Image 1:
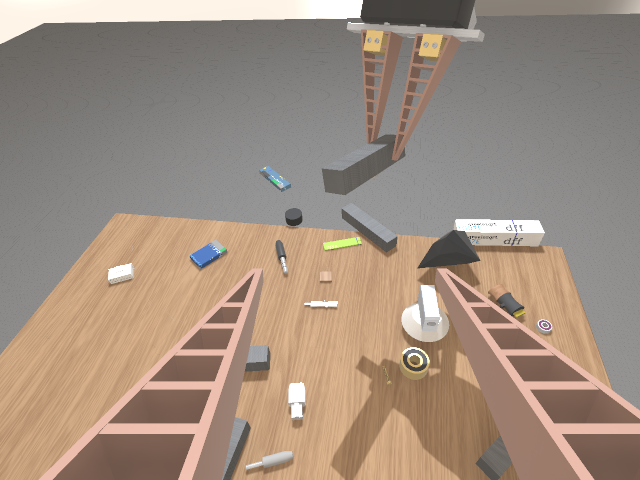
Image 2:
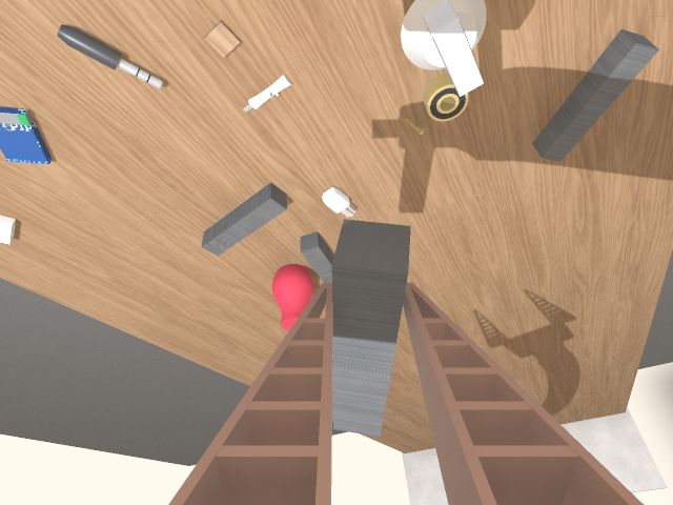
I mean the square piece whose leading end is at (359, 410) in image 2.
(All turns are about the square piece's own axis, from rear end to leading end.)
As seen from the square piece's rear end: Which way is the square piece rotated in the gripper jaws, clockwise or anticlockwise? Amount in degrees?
Clockwise, 10°
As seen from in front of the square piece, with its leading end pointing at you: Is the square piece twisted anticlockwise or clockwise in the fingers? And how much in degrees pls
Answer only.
Anticlockwise, 10°
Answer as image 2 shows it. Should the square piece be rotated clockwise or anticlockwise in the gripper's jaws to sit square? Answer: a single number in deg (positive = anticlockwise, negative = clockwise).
10
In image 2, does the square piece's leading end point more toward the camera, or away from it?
Away
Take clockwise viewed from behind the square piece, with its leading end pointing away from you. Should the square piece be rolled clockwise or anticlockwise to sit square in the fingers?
Anticlockwise
